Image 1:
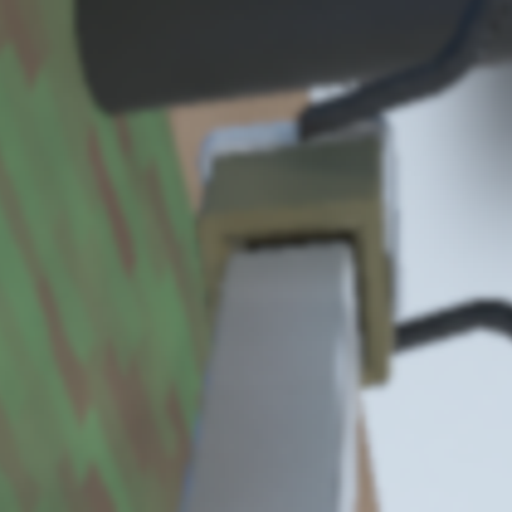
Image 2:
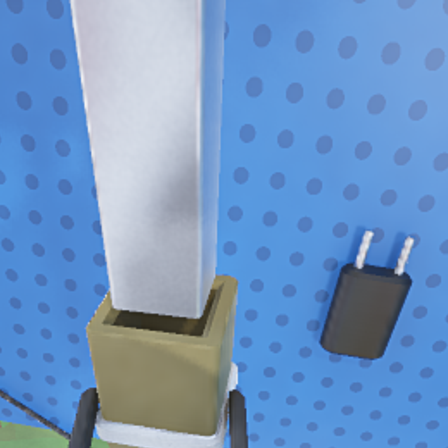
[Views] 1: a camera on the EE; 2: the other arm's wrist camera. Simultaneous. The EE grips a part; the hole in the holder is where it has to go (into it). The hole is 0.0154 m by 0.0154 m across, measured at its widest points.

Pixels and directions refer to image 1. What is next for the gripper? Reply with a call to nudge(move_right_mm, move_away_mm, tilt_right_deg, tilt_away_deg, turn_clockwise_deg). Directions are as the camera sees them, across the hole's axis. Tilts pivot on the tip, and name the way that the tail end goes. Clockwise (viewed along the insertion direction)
nudge(0.1, -0.1, 0, 0, 0)
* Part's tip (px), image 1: (294, 314)
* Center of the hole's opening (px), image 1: (296, 305)
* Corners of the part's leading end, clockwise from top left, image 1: (225, 255), (350, 243), (359, 369), (242, 380)
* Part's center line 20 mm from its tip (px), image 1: (286, 390)
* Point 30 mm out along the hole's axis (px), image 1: (284, 420)
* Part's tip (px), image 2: (166, 289)
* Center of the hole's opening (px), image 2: (166, 301)
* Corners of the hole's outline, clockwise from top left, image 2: (136, 274), (217, 283), (201, 332), (110, 320)
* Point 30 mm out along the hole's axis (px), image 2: (159, 102)
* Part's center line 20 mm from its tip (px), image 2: (160, 165)
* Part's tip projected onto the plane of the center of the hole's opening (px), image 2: (166, 300)
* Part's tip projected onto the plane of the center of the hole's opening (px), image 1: (295, 306)
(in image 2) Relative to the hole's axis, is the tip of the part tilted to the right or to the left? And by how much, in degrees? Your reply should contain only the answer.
0 deg
